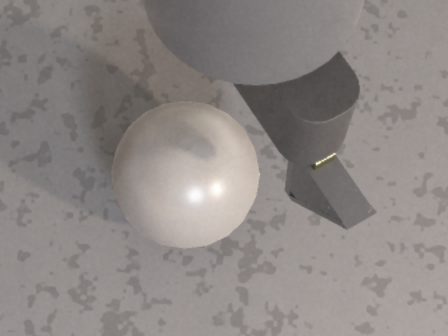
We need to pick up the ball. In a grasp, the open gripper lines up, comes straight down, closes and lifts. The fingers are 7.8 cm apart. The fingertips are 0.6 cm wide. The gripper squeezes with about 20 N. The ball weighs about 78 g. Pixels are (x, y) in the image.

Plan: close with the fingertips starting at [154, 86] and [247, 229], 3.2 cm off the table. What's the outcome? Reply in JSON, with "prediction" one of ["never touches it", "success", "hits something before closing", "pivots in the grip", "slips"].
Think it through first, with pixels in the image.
Way in: clear.
The fingers overlap it by 3.0 cm from their tips.
Width at the pads: 6.0 cm
Once gripped, the pads press on it about 20° from head-on.
Weight: about 78 g
Center of mass: [185, 174], 1.0 cm horizontally from the middle of where it's gripped
The pads can hold that.
Answer: {"prediction": "success"}
